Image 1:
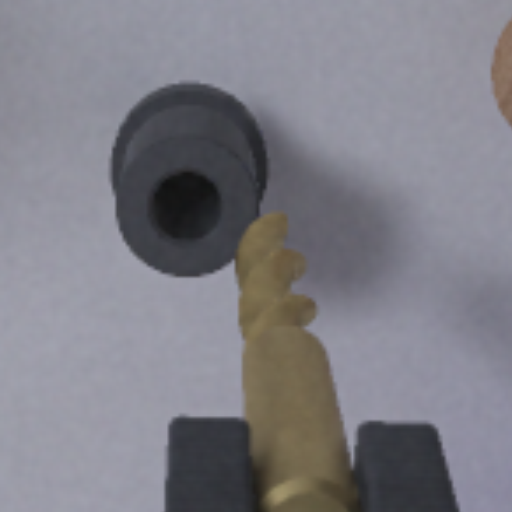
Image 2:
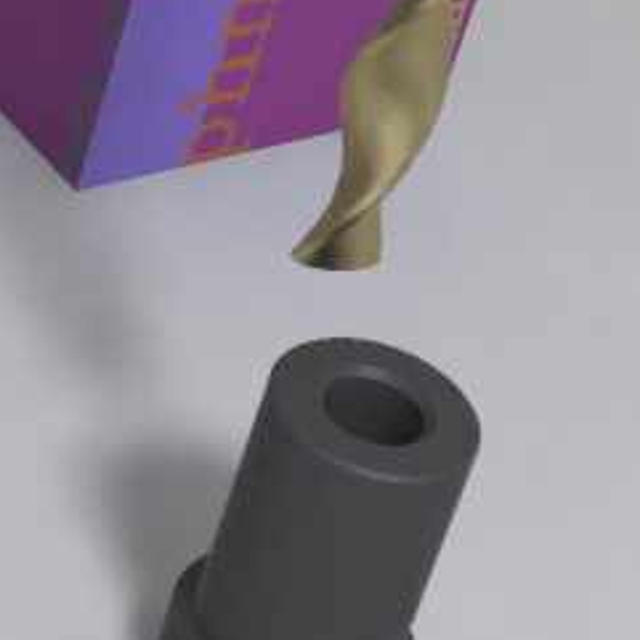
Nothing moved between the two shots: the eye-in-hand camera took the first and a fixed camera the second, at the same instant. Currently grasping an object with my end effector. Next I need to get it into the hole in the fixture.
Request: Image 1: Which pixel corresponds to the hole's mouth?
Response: (187, 207)

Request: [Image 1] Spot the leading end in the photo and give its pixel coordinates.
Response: (267, 242)

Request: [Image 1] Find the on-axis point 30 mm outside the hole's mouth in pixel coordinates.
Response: (185, 258)

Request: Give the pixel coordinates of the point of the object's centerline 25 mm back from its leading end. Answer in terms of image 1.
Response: (274, 288)

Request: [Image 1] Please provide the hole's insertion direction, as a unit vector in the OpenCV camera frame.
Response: [0.03, -0.34, 0.94]

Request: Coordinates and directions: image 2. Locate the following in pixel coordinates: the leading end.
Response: (335, 256)

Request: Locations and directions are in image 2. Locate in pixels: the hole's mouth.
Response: (375, 405)

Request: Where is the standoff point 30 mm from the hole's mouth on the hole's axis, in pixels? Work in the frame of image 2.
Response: (473, 133)

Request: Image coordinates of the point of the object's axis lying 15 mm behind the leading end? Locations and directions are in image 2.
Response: (381, 121)

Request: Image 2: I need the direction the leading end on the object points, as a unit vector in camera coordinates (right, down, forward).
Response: [-0.19, 0.82, 0.54]

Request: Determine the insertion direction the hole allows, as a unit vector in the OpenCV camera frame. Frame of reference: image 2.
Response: [-0.19, 0.82, 0.54]

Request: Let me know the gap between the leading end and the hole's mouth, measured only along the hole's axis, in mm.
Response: 8

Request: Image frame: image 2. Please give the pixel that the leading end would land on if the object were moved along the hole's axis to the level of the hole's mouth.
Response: (311, 327)

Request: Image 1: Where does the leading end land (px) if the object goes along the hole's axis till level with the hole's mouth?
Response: (265, 229)

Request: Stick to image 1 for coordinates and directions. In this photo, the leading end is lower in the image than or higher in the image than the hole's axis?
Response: Lower

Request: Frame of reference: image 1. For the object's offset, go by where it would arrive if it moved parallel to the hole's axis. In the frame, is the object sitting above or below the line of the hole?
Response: Below

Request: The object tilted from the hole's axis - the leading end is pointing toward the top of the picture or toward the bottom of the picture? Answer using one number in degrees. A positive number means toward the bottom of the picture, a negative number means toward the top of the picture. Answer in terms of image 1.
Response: 0

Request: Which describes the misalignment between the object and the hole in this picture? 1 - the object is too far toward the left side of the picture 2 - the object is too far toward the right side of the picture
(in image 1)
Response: 2

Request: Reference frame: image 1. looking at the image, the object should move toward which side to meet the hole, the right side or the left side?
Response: the left side

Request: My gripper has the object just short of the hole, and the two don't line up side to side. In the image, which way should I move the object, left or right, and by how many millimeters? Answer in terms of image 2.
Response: Right, 8 mm

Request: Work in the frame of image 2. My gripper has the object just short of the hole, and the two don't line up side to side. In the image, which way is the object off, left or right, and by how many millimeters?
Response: Left, 8 mm
